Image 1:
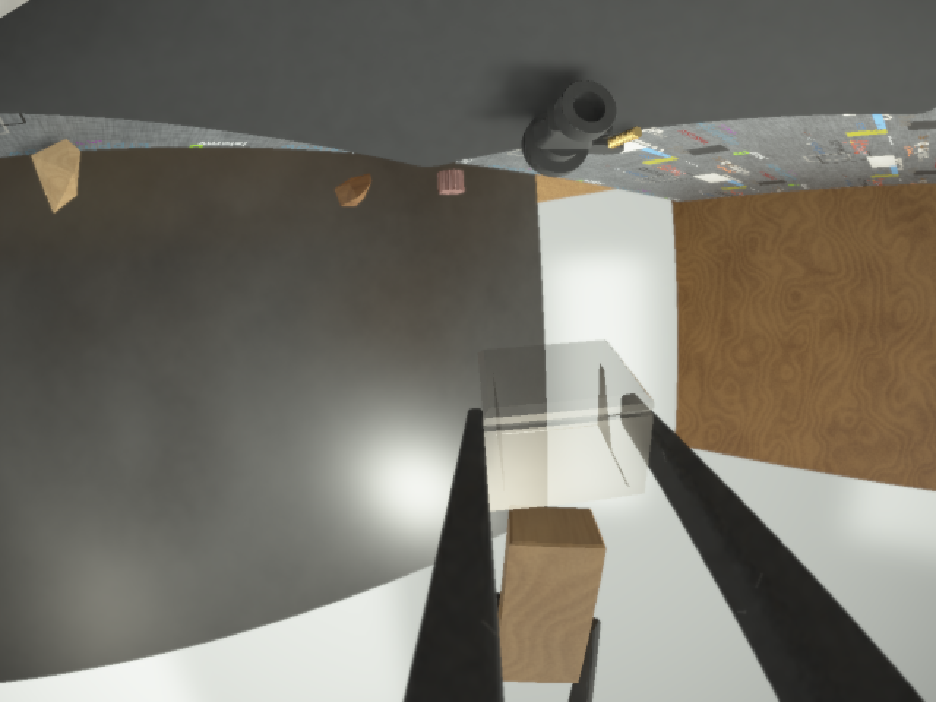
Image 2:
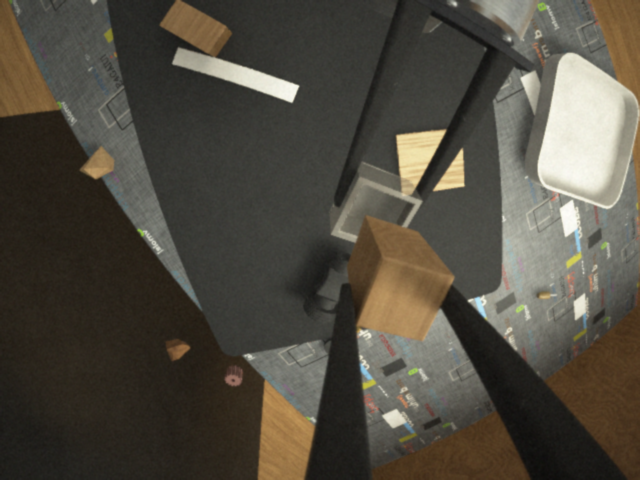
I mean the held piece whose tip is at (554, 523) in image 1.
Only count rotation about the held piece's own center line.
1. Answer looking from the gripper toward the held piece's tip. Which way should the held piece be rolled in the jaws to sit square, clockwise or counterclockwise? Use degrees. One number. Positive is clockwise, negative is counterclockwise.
-23
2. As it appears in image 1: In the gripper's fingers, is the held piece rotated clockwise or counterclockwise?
Counterclockwise
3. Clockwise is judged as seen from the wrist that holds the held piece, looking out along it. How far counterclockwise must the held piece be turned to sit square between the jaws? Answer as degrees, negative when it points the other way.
23
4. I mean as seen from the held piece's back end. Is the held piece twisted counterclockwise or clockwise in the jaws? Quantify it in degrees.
Clockwise, 23 deg
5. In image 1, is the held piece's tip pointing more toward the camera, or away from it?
Toward
